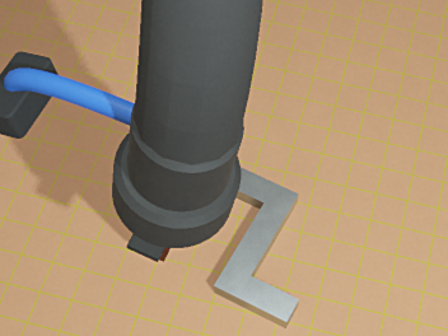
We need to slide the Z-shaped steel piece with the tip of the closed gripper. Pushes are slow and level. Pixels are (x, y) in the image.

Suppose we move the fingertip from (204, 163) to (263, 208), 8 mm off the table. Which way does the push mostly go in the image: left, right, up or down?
right

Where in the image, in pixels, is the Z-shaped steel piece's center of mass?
(257, 242)

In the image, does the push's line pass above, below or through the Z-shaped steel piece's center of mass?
Above it

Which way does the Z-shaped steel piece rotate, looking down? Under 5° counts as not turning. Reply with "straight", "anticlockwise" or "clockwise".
clockwise
